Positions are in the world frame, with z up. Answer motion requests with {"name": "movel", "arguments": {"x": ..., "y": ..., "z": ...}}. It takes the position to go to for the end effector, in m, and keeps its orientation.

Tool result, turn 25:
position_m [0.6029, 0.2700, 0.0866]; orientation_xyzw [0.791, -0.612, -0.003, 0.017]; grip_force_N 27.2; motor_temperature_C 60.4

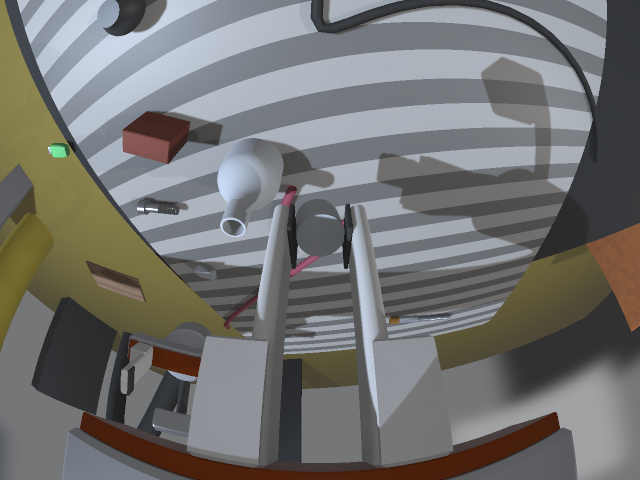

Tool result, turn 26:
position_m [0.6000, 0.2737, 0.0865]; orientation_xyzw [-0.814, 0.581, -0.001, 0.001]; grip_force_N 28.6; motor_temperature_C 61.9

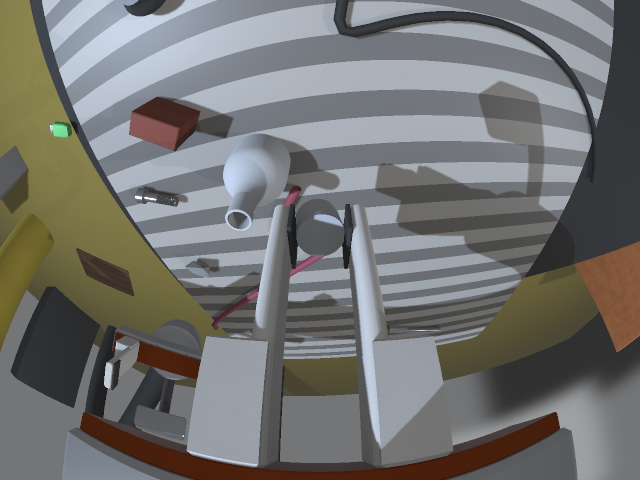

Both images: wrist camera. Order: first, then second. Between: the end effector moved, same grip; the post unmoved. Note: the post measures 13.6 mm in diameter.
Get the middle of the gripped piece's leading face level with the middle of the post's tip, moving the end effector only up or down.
{"name": "movel", "arguments": {"x": 0.6000, "y": 0.2737, "z": 0.0839}}
